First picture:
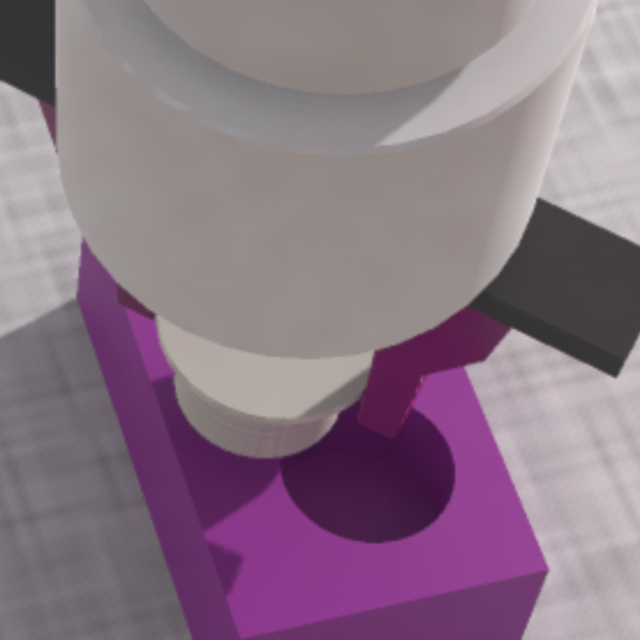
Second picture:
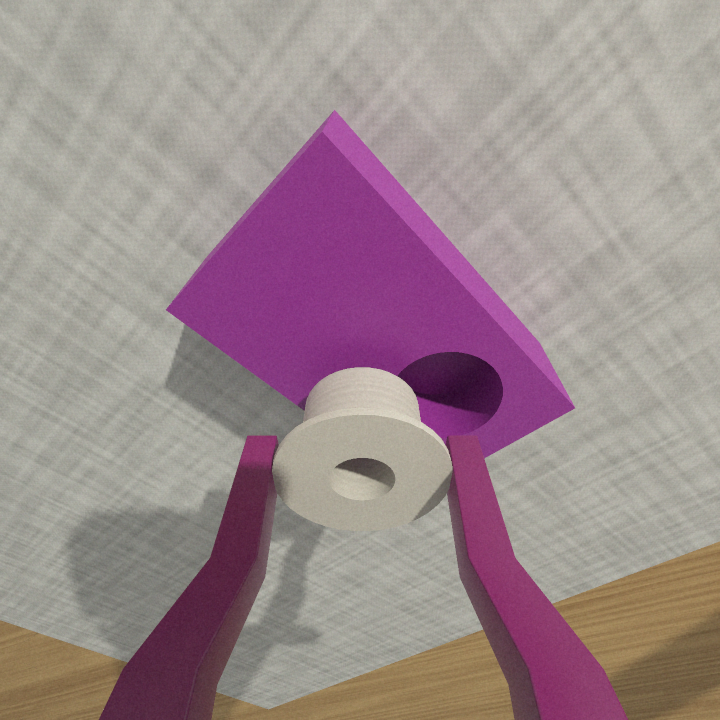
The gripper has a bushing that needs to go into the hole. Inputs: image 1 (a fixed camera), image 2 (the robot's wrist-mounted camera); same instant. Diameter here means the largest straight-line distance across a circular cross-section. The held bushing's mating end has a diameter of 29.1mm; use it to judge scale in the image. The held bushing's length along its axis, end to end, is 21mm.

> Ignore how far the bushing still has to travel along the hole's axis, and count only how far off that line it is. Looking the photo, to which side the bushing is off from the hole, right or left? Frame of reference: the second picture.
Left
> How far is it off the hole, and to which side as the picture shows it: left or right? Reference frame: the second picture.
22.1 mm to the left
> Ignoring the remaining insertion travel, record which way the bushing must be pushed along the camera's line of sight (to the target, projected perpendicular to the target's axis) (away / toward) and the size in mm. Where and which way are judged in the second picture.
Away, 3.6 mm
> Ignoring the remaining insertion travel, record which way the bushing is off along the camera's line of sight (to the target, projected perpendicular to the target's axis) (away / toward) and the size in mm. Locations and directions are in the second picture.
Toward, 3.6 mm
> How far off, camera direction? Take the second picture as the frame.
3.6 mm too close to the camera.
